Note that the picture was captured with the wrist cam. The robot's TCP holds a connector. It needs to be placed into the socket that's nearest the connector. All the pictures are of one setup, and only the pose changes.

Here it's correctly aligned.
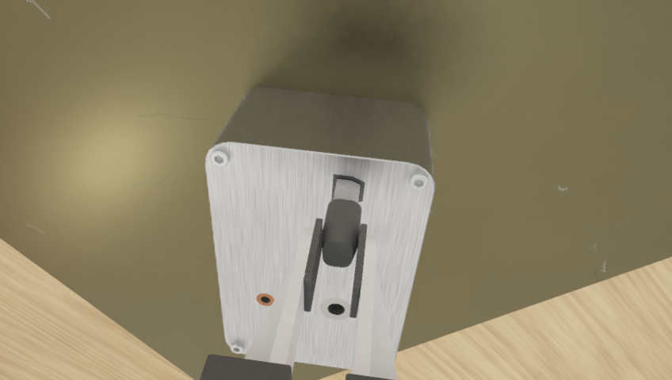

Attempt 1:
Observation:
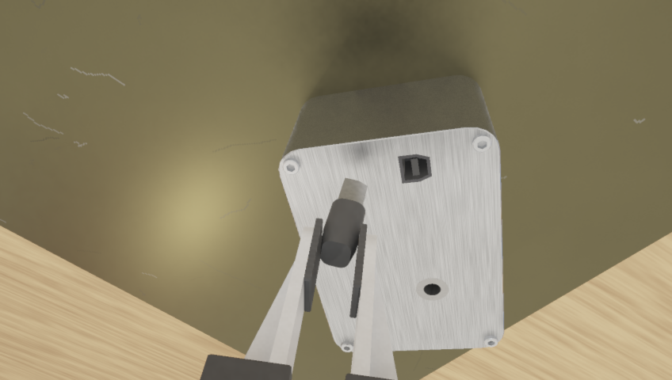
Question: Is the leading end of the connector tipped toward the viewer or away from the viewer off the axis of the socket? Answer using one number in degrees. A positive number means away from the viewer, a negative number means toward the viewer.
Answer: -1
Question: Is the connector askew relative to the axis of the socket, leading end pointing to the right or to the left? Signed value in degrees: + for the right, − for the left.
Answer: 5
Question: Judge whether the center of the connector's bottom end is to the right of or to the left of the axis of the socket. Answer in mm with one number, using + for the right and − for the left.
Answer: -18.7

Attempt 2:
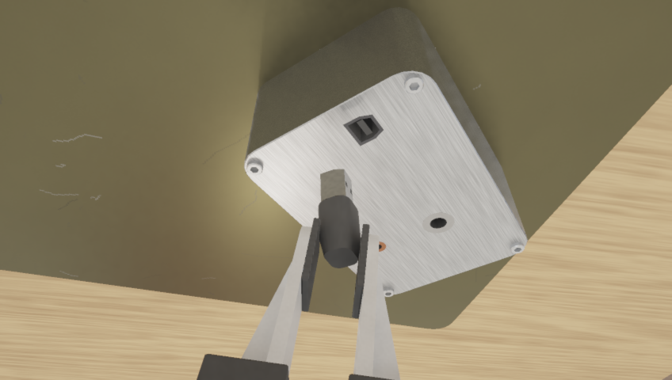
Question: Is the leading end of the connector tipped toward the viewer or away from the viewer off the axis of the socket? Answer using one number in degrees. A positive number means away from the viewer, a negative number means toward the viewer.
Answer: -2
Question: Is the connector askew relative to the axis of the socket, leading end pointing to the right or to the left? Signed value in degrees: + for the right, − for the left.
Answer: -2
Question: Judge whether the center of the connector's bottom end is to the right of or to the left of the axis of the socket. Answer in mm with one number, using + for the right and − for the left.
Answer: -9.4

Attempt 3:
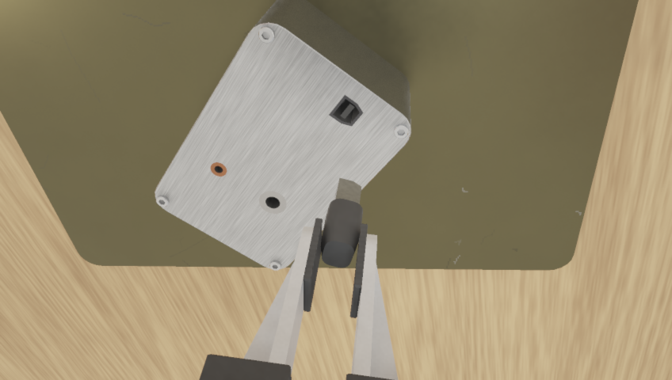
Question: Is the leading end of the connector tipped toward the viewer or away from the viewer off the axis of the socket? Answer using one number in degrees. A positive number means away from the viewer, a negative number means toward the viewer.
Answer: 0
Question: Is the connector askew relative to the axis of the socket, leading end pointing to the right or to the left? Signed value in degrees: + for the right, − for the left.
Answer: 0
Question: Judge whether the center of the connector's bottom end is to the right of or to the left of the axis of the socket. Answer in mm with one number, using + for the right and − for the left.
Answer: 5.1
